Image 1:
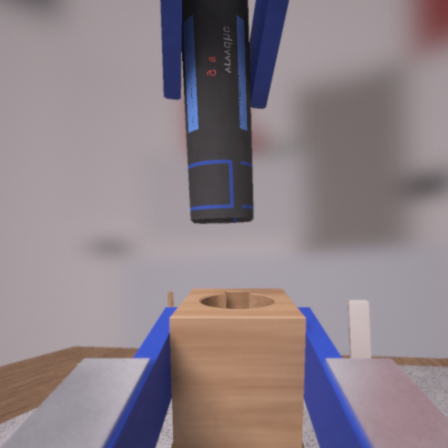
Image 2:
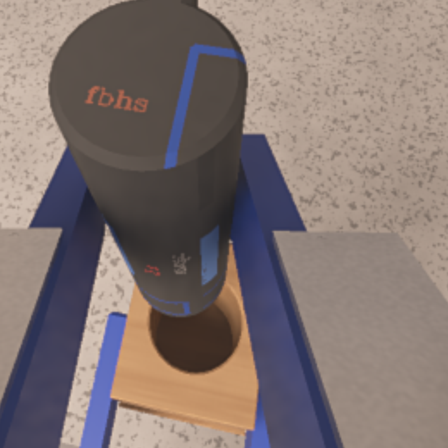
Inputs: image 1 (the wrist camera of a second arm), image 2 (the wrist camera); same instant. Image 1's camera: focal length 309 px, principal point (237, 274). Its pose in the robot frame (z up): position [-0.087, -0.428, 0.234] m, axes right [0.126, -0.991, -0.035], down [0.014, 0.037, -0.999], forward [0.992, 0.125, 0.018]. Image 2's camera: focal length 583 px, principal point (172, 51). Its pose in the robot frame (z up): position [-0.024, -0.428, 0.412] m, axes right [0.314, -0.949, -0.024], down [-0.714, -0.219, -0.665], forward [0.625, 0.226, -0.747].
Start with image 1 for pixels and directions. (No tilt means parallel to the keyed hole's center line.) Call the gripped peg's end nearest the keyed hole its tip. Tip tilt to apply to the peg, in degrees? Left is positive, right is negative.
+1.9°
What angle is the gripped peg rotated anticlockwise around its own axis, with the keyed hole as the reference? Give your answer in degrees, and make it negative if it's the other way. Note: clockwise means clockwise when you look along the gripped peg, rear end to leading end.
-0.7
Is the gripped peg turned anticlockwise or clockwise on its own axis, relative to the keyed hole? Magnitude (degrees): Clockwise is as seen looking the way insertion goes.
Clockwise, 0.7°
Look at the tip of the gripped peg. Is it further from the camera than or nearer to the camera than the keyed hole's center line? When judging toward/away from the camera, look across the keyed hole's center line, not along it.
Further
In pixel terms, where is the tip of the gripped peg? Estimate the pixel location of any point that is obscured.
(222, 222)
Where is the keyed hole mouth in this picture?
(237, 299)
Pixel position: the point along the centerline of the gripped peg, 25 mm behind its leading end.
(219, 156)
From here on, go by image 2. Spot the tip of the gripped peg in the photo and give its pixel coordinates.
(180, 267)
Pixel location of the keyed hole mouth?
(195, 319)
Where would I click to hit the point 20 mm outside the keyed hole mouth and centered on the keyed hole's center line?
(197, 308)
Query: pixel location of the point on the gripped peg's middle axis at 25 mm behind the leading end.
(176, 242)
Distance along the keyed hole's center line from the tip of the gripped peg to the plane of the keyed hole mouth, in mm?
29.2 mm
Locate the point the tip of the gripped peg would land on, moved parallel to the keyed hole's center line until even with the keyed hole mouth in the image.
(181, 289)
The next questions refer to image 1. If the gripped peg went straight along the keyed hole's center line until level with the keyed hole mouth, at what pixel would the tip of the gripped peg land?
(223, 295)
